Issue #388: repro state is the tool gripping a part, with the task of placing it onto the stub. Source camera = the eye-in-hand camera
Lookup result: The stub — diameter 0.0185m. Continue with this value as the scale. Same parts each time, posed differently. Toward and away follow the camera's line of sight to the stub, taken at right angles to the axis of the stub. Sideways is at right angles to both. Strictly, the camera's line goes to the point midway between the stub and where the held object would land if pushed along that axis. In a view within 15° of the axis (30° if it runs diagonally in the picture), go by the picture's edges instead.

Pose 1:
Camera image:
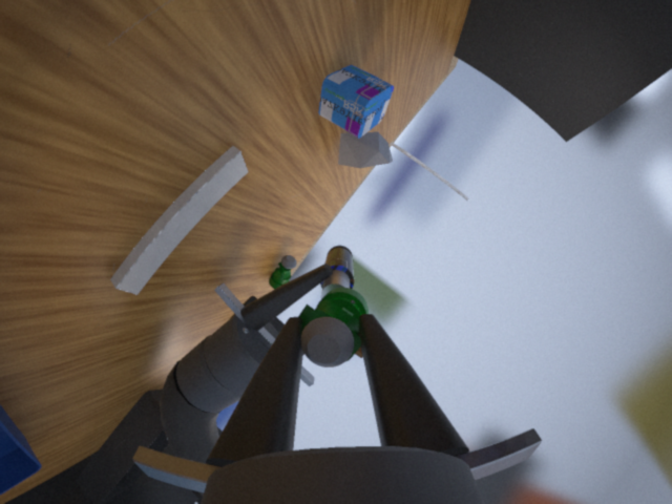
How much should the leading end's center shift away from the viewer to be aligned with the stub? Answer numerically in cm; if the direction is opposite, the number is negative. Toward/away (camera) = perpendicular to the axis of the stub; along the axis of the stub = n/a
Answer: 0.0
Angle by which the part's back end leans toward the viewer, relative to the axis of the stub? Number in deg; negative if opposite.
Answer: 9
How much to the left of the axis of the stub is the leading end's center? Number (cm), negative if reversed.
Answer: -0.6
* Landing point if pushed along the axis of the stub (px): (344, 297)
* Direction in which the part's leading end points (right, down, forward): [0.18, -0.08, 0.98]
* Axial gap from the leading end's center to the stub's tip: 2.0 cm

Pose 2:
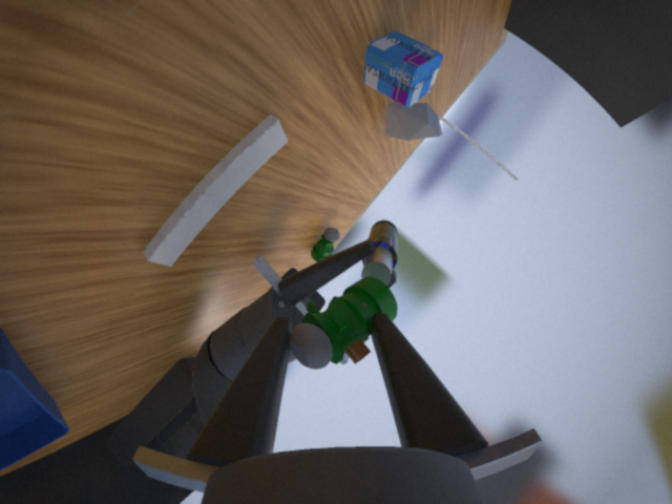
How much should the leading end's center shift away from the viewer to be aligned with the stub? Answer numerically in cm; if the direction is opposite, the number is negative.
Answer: -0.3
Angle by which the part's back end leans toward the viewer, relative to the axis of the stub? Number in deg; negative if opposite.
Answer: -12
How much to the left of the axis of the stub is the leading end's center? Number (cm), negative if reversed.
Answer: -0.2
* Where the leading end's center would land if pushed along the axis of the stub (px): (379, 280)
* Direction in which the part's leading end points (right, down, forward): [0.72, -0.35, 0.61]
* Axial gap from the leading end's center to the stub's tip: 2.4 cm

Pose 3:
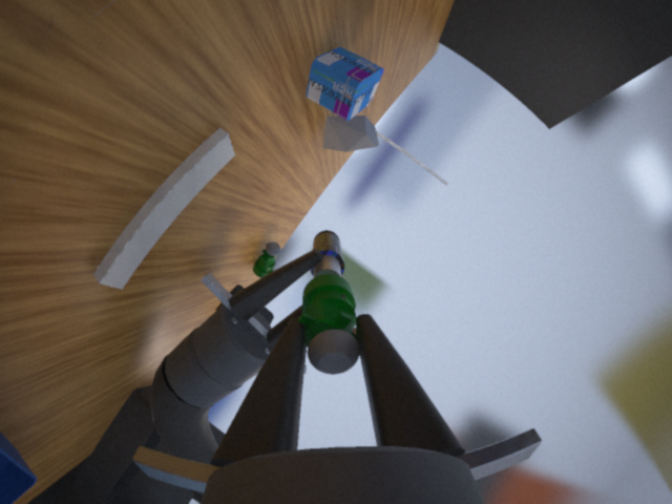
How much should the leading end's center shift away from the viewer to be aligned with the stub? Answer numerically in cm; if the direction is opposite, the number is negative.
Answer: 0.0
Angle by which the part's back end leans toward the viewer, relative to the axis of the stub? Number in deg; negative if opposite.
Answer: -6
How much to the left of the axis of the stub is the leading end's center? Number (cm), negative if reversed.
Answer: 0.0
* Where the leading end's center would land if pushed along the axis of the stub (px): (327, 282)
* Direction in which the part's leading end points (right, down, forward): [-0.08, -0.39, 0.92]
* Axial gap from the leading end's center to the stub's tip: 1.9 cm

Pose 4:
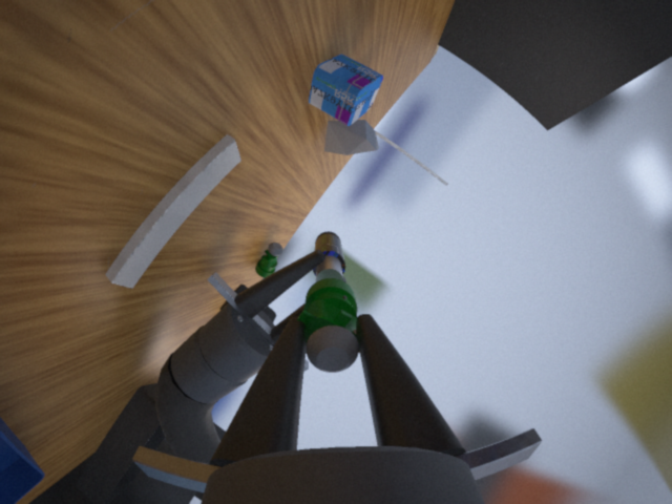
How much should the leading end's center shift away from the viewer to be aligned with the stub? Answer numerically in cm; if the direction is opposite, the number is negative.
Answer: 0.0
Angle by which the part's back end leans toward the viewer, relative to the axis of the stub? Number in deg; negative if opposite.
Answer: 0
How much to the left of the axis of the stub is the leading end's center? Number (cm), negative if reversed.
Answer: 0.0
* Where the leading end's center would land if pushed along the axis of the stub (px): (329, 281)
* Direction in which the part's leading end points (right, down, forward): [-0.04, -0.29, 0.96]
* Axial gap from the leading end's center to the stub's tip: 2.7 cm

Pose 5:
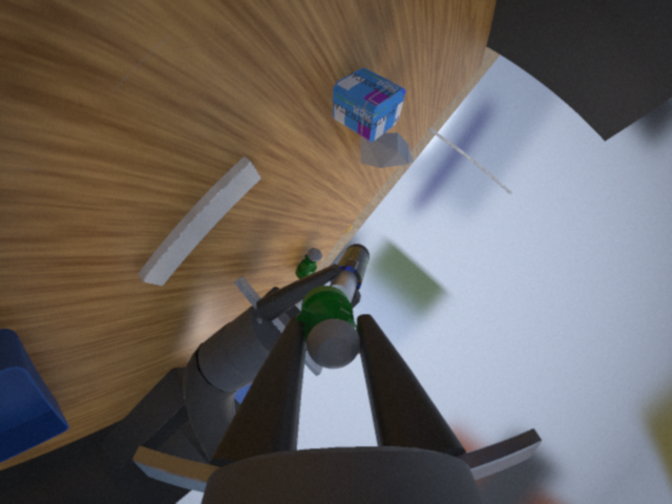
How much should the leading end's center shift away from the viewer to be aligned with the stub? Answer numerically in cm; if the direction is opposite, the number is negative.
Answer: 0.7
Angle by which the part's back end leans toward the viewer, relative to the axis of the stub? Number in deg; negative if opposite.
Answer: 16
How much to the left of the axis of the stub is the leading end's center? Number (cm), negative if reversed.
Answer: 0.4
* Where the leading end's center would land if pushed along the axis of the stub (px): (336, 287)
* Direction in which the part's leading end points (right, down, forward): [-0.11, -0.12, 0.99]
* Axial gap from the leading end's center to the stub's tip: 3.1 cm

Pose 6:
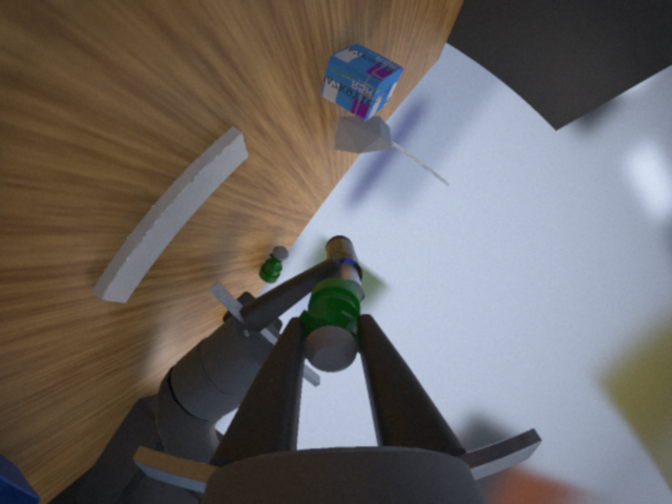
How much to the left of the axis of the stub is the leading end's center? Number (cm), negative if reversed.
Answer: 0.8
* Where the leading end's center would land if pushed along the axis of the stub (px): (334, 294)
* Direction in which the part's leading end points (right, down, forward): [0.04, -0.29, 0.96]
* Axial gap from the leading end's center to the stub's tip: 0.8 cm

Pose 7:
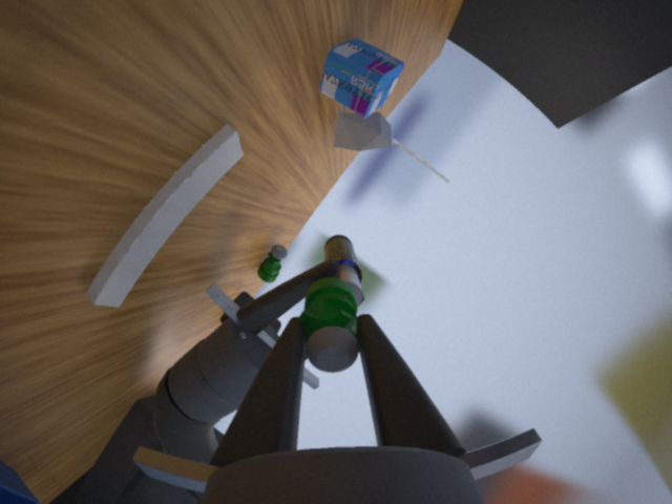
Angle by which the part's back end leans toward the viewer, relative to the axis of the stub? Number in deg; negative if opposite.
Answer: 0
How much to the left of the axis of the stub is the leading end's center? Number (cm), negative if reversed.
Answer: 0.9
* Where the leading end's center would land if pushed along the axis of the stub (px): (330, 297)
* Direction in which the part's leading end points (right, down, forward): [-0.04, -0.30, 0.95]
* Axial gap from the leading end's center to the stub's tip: 0.3 cm
